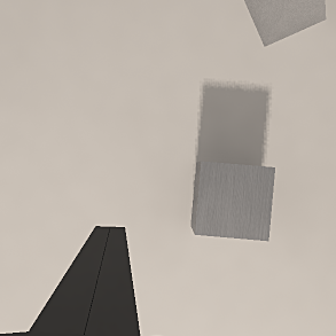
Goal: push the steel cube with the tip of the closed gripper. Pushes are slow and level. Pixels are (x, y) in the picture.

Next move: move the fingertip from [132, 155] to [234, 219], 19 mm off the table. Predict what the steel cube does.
It slides, and turns counterclockwise by about 45° (seen from above).
